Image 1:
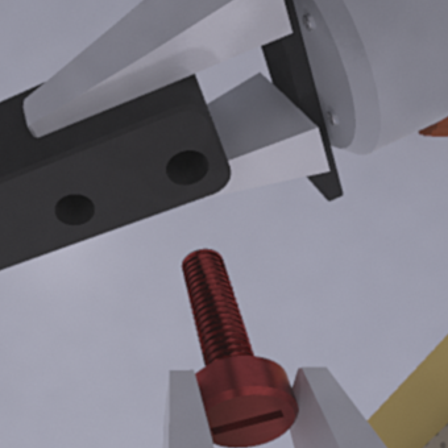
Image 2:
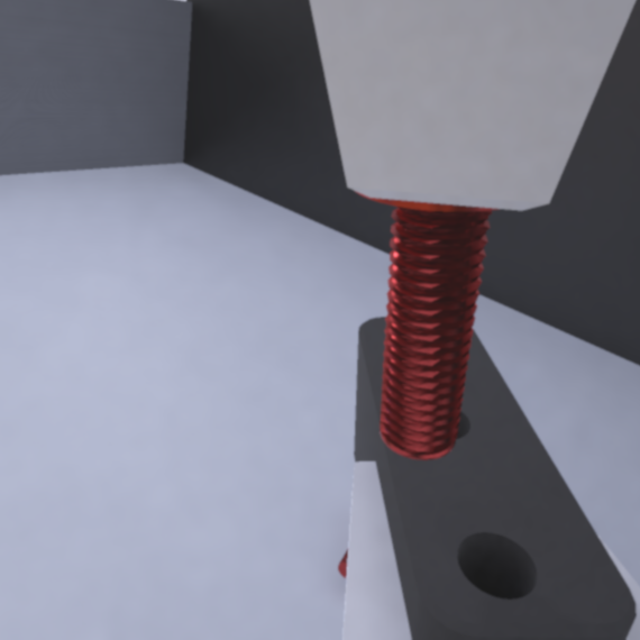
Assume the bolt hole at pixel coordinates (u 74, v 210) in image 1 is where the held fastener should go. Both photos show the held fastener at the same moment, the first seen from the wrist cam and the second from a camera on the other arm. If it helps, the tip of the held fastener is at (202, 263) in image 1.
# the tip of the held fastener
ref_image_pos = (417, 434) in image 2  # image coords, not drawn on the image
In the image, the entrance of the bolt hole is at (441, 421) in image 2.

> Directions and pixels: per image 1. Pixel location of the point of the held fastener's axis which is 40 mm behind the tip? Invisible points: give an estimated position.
(236, 385)
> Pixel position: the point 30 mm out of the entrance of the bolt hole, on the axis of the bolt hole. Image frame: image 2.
(456, 305)
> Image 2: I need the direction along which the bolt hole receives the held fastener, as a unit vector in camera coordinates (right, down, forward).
[0.05, 0.88, 0.47]
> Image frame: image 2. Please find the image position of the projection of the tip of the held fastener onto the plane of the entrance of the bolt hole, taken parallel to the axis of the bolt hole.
(405, 540)
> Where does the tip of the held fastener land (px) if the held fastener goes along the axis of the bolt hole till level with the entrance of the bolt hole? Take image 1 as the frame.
(187, 207)
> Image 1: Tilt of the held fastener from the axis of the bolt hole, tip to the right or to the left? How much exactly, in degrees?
Left, 1°
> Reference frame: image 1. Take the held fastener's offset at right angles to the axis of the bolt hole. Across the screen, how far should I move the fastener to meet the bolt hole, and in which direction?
34.3 mm to the left
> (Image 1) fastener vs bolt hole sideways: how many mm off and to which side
34.3 mm, right
